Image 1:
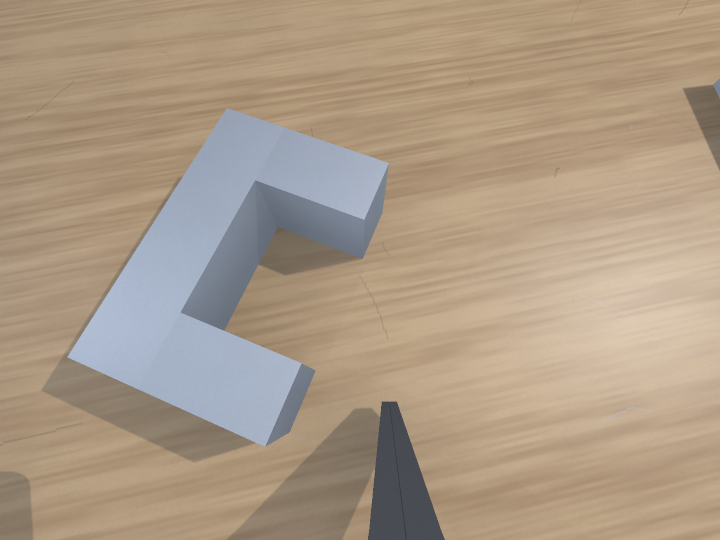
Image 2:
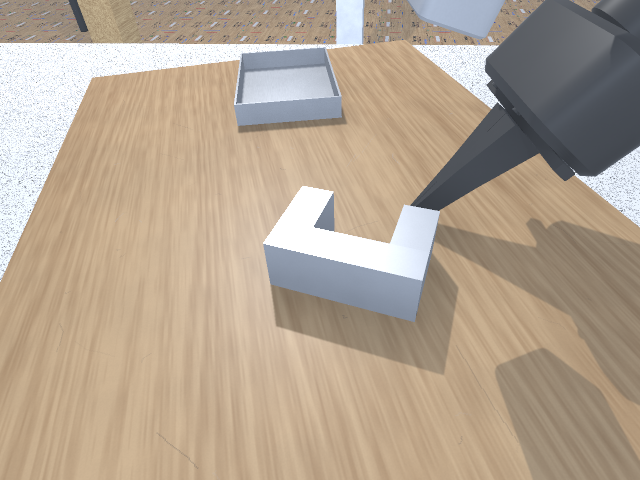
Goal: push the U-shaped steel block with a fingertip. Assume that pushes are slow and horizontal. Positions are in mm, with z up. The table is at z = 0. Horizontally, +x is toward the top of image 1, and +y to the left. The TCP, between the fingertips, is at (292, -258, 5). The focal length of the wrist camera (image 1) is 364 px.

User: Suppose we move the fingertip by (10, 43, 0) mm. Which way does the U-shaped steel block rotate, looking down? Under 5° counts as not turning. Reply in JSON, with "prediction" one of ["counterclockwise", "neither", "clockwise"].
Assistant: {"prediction": "clockwise"}

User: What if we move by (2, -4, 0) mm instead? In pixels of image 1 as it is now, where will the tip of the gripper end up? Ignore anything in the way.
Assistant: (399, 407)

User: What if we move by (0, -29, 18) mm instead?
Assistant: (495, 418)
